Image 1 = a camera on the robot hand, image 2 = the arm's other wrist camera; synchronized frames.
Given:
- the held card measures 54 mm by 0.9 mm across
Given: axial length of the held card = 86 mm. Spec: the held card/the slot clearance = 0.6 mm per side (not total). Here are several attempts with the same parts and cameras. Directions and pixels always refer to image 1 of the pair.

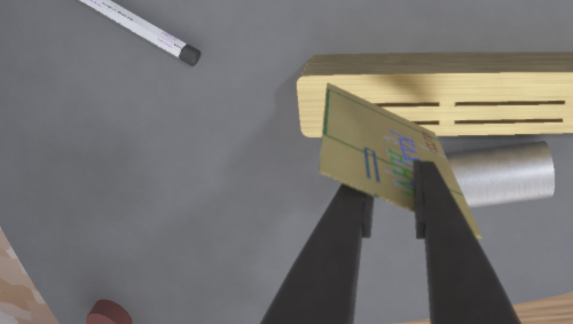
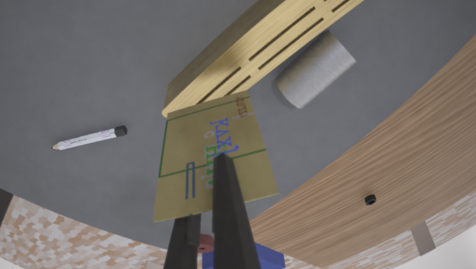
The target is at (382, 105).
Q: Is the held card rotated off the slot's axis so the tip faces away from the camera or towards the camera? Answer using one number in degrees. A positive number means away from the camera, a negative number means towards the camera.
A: 3
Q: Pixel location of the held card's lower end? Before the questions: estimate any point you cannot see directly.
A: (382, 108)
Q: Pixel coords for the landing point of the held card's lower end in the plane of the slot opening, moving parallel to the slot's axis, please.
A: (383, 95)
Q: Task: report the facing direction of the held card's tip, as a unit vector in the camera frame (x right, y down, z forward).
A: [-0.09, -0.34, 0.94]
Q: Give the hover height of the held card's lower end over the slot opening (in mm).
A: 17.1

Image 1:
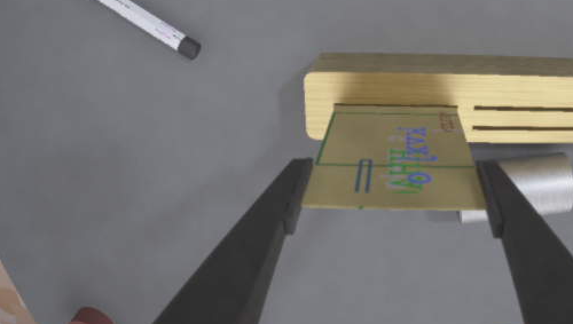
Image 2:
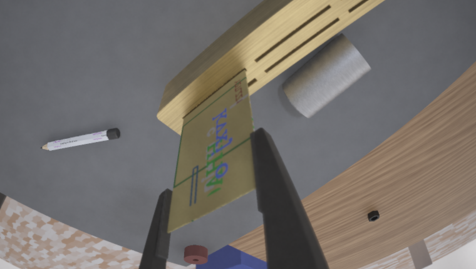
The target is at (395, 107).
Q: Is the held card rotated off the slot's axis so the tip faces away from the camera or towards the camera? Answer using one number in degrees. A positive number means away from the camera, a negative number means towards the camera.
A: 0
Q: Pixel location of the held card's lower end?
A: (395, 107)
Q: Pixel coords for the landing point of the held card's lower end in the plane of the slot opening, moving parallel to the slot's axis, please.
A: (395, 107)
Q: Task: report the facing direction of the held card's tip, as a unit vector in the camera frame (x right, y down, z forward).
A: [0.01, -0.35, 0.94]
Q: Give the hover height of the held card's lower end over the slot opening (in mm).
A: 0.2

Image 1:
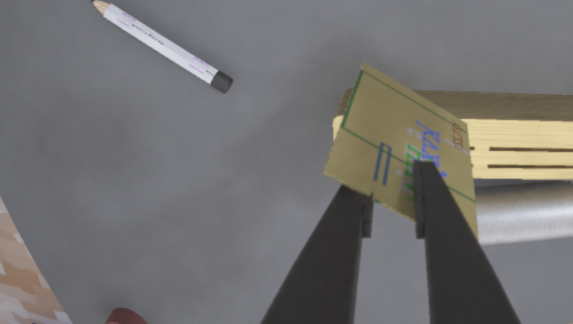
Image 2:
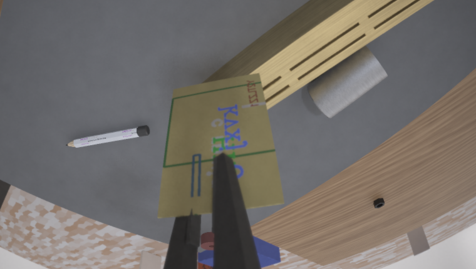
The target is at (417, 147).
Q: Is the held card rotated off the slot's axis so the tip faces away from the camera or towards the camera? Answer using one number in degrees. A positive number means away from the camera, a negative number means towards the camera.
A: -3
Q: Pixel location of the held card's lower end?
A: (416, 93)
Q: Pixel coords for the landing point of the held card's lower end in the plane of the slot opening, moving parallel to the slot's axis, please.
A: (416, 86)
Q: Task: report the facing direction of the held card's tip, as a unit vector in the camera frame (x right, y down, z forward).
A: [0.08, -0.44, 0.89]
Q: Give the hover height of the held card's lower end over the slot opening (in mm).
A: 9.9
